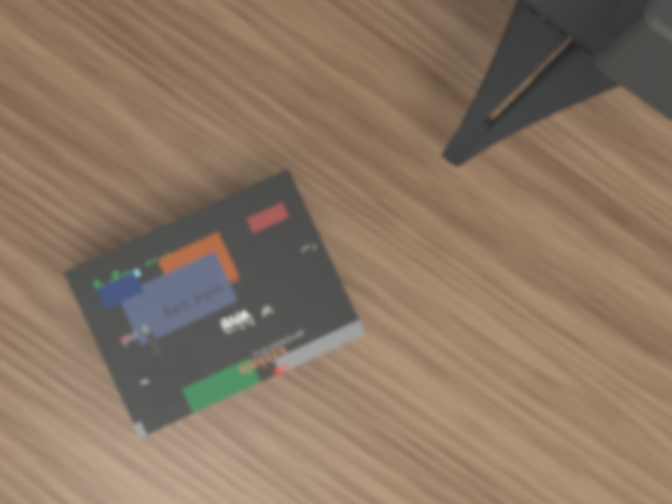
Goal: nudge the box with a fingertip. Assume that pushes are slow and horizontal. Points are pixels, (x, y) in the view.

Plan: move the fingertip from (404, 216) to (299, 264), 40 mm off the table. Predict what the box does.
It slides along with almost no turn.
